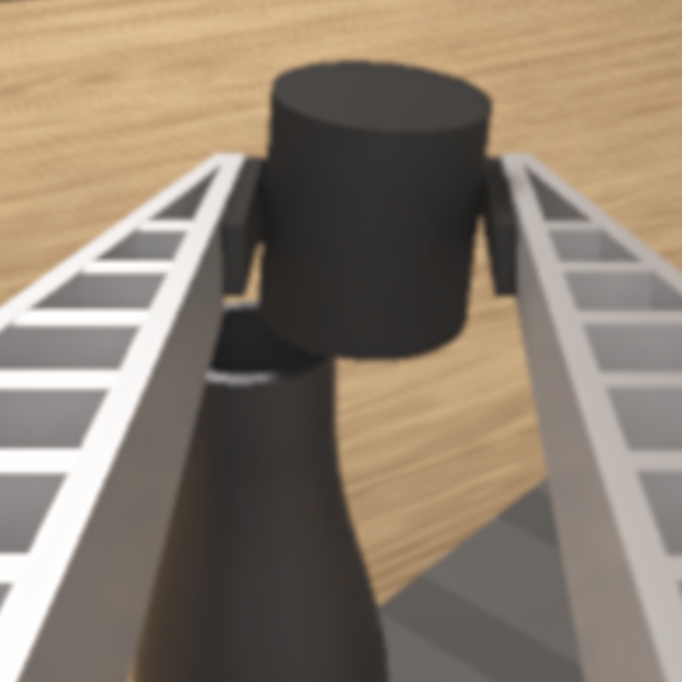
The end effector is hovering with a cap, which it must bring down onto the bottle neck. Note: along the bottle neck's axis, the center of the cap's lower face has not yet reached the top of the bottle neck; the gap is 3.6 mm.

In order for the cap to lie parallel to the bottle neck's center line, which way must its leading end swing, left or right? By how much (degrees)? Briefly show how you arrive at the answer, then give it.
Leading end at [362, 309]
20 mm back along its center line: [377, 147]
If it were straight, that would be at [361, 146]
The difference has a component of 16.1 px right
At about 9.04 px/mm, that's 16.1 / 9.04 = 1.8 mm
Its tail end leans asin(1.8 / 20) = 5° that way, so its leading end points left
So: Right, 5°
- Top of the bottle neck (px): [249, 339]
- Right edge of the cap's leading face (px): [466, 314]
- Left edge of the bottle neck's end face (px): [165, 342]
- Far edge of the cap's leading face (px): [357, 263]
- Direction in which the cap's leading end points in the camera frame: [-0.09, 0.95, 0.30]
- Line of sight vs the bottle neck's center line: 61°
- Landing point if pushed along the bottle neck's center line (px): [362, 337]
